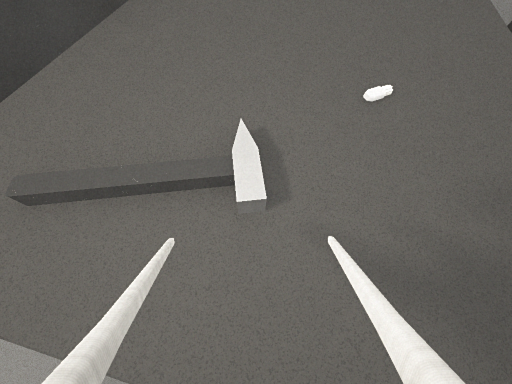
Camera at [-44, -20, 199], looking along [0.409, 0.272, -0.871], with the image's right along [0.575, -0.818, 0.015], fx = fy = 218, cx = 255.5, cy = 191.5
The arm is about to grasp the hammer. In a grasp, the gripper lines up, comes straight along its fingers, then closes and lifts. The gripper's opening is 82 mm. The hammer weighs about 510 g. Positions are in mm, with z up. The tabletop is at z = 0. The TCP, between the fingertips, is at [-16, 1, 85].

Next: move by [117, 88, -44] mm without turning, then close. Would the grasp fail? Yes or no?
Yes

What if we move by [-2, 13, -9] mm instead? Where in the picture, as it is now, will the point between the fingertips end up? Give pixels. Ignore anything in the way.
[231, 234]

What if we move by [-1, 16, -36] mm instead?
[232, 243]

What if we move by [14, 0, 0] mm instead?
[266, 219]

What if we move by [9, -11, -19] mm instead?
[275, 247]

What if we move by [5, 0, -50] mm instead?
[255, 254]

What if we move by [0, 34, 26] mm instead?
[193, 182]

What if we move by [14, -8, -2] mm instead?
[278, 228]
